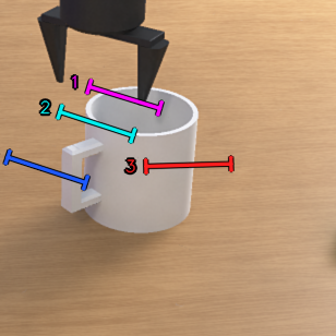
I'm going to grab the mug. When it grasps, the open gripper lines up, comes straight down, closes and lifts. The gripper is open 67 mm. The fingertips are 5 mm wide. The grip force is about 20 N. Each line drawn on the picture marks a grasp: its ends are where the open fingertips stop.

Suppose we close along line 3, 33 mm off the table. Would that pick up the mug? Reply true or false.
true
